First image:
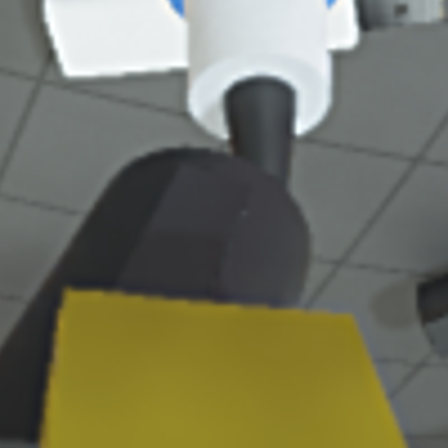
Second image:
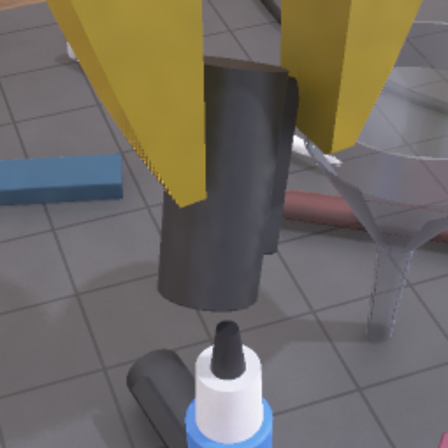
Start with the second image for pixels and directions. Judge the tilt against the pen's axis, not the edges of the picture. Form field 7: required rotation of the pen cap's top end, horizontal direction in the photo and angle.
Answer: Left, 8°
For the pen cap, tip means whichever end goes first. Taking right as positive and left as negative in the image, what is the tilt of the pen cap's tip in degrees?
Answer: -8°
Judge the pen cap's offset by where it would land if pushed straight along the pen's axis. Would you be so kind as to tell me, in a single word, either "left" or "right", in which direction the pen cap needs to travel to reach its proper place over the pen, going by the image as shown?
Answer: right
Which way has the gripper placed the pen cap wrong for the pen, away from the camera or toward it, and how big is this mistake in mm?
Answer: Away from the camera, 3.3 mm.
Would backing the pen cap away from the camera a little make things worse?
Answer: Yes
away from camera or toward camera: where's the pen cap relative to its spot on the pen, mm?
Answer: away from camera, 3.3 mm
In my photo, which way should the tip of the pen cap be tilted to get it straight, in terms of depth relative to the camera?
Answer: Away from the camera
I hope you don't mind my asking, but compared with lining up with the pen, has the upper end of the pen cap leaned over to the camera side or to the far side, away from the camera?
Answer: Far side
